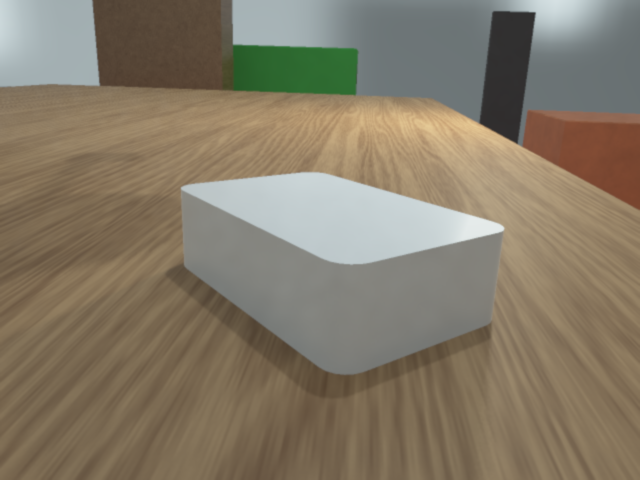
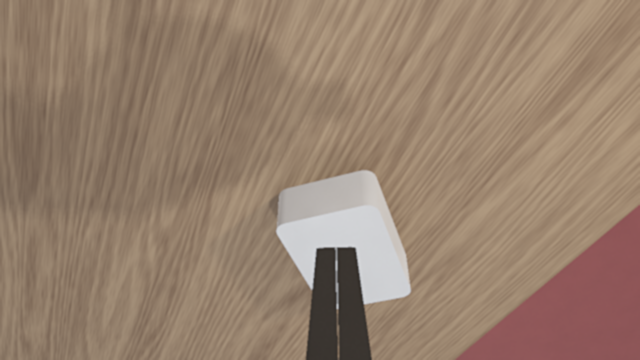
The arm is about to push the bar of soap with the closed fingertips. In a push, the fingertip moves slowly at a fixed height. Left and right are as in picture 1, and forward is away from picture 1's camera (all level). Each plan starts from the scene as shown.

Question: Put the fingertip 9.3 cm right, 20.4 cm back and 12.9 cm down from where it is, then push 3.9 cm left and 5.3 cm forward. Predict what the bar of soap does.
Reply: It slides, and turns clockwise by about 15° (seen from above).

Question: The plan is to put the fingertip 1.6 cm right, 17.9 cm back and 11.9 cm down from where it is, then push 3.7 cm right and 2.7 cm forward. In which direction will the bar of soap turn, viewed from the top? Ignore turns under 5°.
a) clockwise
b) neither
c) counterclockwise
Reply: c

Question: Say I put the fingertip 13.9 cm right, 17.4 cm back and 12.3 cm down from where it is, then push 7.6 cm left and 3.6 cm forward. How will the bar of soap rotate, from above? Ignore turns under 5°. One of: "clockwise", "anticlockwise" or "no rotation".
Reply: no rotation

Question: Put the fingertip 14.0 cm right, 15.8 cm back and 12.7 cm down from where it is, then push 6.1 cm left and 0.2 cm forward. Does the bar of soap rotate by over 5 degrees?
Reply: Yes

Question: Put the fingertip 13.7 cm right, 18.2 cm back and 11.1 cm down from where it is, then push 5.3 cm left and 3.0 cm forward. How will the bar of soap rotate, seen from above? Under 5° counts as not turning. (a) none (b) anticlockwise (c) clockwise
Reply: a

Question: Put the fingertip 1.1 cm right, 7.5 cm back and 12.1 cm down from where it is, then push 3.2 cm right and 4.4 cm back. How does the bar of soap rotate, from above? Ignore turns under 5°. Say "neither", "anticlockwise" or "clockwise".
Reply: neither

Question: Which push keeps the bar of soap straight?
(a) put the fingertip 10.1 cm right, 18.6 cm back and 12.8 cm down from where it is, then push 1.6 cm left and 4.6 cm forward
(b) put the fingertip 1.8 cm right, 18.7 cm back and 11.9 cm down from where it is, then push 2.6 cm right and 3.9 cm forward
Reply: (b)
